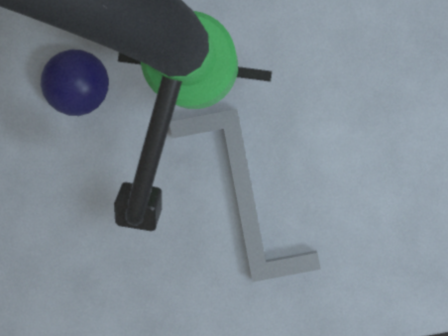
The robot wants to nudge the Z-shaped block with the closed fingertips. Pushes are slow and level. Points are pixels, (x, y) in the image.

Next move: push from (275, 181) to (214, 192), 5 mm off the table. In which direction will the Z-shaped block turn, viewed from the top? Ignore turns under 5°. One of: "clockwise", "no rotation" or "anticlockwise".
anticlockwise
